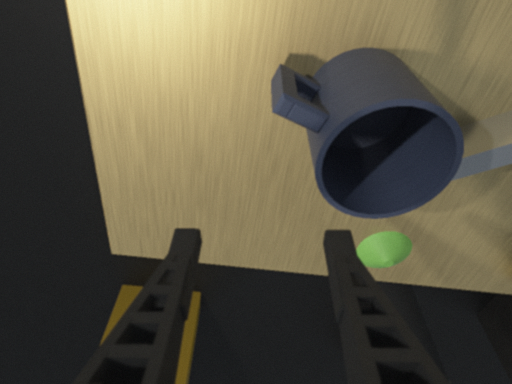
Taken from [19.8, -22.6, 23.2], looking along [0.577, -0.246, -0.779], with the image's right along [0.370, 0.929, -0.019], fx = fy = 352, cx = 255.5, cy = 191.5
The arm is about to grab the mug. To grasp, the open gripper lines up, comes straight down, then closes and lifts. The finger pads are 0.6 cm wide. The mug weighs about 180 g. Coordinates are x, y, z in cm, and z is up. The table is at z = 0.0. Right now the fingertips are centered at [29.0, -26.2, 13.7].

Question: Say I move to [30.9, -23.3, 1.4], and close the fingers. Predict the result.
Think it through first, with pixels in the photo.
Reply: Open fingertips: [279, 111] and [349, 111]
Their height above the table: 1.4 cm
Way in: clear.
The fingers overlap it by 6.3 cm from their tips.
Width at the pads: 0.3 cm
Once gripped, the pads press on it head-on.
Weight: about 180 g
Center of mass: [360, 122], 3.1 cm horizontally from the middle of where it's gripped
The pads can hold that.
Answer: It's held firmly, and lifts cleanly.
